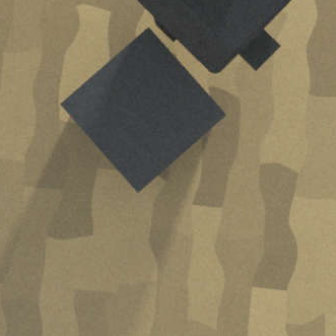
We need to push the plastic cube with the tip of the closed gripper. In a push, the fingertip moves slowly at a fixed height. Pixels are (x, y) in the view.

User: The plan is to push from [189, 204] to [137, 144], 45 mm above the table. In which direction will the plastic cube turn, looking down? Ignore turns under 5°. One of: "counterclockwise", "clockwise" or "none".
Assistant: clockwise
